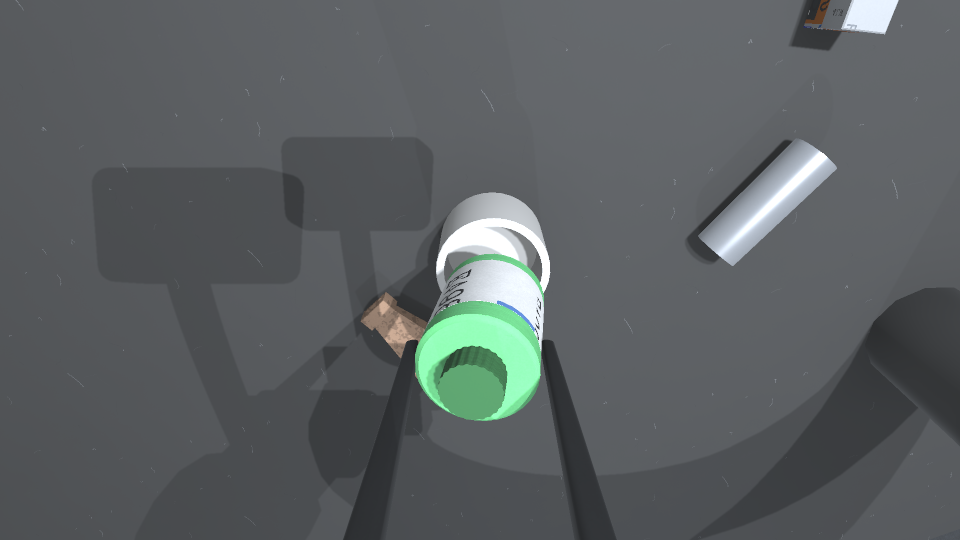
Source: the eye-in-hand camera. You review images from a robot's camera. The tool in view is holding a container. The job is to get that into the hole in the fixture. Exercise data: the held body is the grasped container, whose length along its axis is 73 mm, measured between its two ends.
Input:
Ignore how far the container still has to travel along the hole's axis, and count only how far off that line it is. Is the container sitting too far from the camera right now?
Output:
Yes
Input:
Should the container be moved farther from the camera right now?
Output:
No
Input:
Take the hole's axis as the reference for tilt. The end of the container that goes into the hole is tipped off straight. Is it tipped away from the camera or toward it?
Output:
away
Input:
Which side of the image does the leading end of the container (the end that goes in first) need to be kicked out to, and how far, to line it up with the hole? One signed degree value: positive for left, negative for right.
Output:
8°
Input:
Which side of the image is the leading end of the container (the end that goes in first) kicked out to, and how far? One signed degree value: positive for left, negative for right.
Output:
-8°
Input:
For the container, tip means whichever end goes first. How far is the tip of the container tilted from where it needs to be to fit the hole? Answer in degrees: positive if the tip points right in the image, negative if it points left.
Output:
+8°
